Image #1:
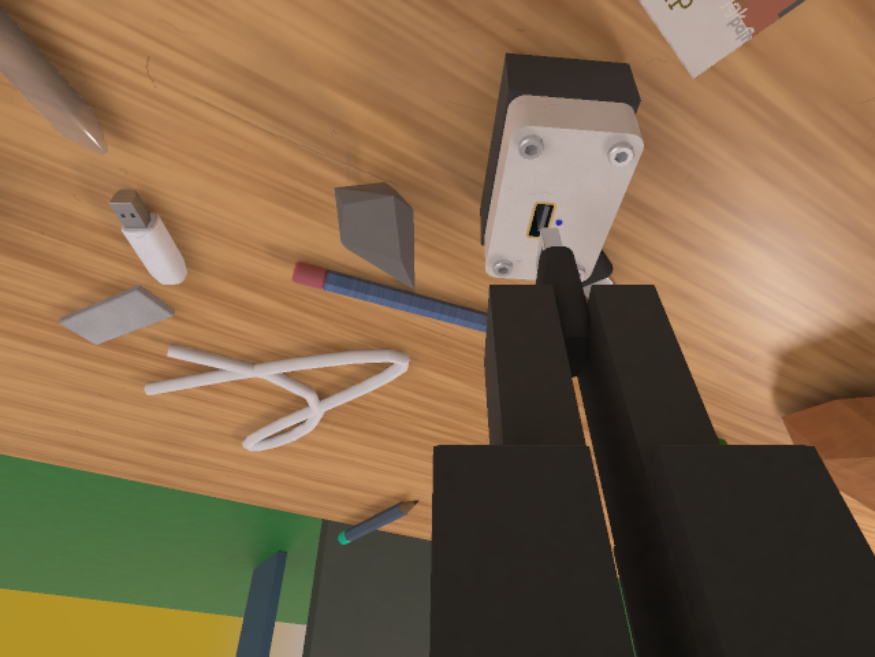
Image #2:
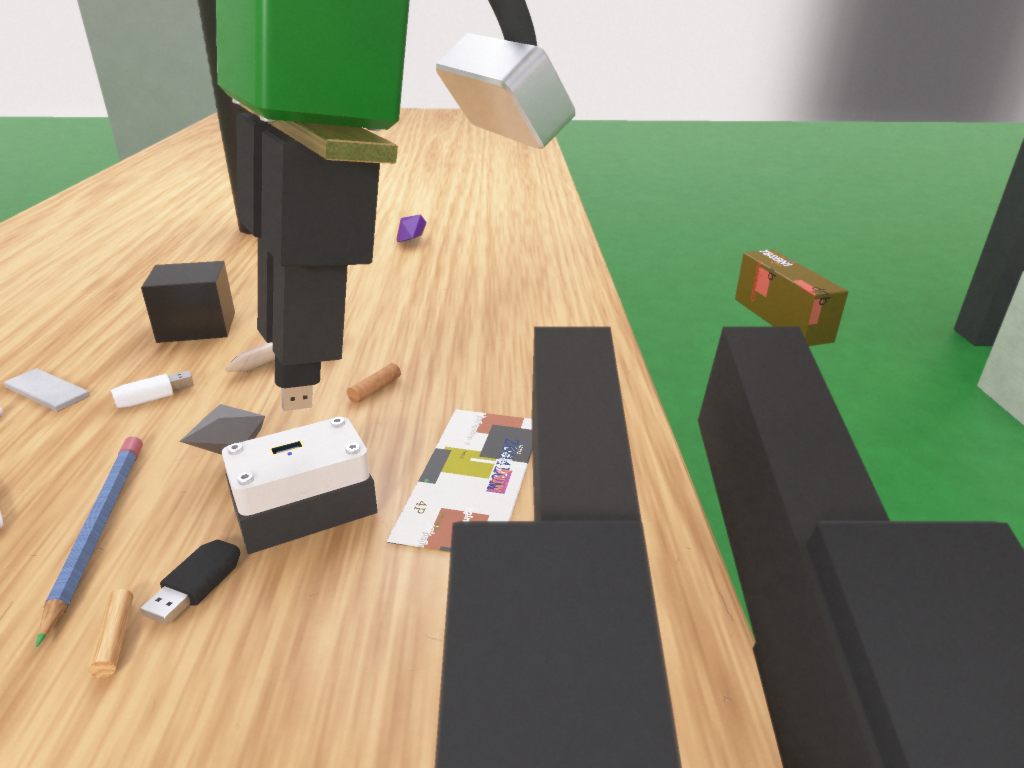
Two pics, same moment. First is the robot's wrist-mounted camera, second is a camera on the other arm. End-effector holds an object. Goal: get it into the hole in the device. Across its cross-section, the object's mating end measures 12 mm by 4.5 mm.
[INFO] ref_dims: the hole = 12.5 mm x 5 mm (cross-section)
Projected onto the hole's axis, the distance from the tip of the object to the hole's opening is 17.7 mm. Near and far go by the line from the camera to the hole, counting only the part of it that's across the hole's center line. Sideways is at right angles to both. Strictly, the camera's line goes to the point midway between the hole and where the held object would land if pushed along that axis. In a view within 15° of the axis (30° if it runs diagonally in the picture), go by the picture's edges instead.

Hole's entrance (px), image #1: (540, 220)
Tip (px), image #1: (546, 246)
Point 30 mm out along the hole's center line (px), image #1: (550, 301)
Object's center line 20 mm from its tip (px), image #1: (557, 296)
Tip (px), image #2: (296, 407)
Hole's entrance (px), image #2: (286, 447)
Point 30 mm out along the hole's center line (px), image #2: (275, 388)
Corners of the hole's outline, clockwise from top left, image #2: (270, 448), (299, 440), (302, 446), (273, 454)
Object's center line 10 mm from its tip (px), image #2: (297, 386)
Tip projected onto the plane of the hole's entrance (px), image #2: (302, 441)
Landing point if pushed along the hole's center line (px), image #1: (541, 201)

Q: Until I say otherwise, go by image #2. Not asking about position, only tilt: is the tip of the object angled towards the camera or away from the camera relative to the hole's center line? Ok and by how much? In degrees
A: 1° towards

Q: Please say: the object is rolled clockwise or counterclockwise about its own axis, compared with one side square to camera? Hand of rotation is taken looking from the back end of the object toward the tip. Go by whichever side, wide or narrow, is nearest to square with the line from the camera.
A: Counterclockwise

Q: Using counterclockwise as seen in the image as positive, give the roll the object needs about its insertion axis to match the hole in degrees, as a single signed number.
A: -4

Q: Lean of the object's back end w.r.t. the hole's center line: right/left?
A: Right

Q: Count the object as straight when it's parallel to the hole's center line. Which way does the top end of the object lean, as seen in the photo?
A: Right

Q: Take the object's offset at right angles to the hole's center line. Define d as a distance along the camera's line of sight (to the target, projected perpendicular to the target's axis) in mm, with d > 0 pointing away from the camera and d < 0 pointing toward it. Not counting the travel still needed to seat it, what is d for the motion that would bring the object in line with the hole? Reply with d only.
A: -2

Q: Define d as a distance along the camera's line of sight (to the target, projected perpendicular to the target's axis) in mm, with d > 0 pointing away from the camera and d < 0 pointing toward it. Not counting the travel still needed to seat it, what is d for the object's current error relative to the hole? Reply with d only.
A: 2
